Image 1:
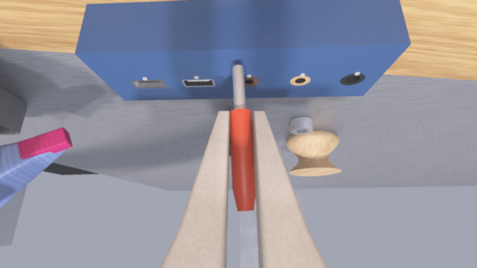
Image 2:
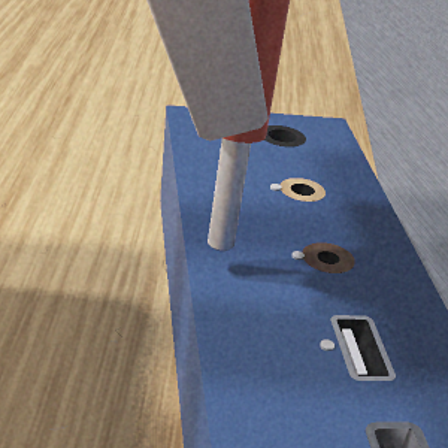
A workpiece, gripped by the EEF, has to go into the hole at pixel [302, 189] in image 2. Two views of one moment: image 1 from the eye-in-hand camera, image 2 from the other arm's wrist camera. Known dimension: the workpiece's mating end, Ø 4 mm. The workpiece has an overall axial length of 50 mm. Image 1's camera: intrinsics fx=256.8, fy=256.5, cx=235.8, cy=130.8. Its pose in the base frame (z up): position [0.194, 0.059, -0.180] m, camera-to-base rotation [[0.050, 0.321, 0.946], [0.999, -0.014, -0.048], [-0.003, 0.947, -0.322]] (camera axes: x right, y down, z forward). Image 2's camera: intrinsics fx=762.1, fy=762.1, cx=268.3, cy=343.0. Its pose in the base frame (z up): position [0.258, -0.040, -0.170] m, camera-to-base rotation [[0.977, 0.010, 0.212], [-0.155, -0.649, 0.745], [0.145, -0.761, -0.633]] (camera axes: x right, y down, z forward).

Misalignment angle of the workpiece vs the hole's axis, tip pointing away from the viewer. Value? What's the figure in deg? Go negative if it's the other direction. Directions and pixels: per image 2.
-3
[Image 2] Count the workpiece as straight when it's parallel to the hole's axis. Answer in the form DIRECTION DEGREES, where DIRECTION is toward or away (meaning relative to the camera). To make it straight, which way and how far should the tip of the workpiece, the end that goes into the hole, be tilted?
away 3
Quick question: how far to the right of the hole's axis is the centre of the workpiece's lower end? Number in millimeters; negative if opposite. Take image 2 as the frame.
-12
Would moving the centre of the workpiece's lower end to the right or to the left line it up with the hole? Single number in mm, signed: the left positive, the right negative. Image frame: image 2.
-12
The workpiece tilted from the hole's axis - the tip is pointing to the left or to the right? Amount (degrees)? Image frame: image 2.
Left, 1°
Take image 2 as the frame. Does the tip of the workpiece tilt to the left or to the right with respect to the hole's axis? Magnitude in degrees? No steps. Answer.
Left, 1°
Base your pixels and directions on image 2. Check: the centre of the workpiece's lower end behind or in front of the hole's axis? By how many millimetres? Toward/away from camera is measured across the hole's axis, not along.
In front, 30 mm
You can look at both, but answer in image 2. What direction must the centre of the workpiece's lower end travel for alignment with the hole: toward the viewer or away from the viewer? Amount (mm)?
Away, 30 mm
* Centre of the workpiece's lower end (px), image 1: (237, 66)
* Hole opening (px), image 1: (300, 80)
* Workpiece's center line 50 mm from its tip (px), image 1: (245, 210)
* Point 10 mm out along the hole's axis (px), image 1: (302, 101)
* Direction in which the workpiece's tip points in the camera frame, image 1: [-0.05, -0.96, 0.29]
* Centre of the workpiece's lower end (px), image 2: (220, 246)
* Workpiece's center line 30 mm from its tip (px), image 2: (252, 40)
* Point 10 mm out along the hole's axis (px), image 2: (312, 138)
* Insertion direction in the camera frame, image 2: [-0.15, 0.76, 0.63]
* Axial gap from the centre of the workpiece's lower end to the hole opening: 4 mm
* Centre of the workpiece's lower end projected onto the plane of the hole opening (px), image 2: (217, 268)
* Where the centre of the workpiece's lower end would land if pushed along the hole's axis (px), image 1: (237, 56)
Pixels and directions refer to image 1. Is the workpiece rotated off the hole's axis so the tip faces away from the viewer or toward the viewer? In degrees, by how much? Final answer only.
Toward, 2°
